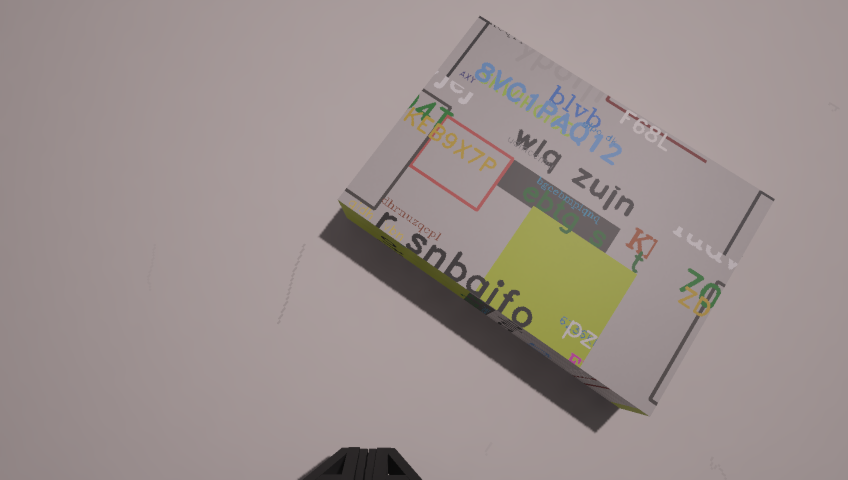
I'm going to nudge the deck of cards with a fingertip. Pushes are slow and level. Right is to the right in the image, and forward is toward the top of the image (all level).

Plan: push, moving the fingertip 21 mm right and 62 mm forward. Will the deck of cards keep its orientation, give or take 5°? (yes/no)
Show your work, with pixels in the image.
The push goes from (368, 457) to (456, 201).
In the image, it goes mostly up.
The center of mass is at (548, 209).
The push's line passes left of the center of mass.
Pushing up, left of the center of mass, turns it clockwise.
Answer: no
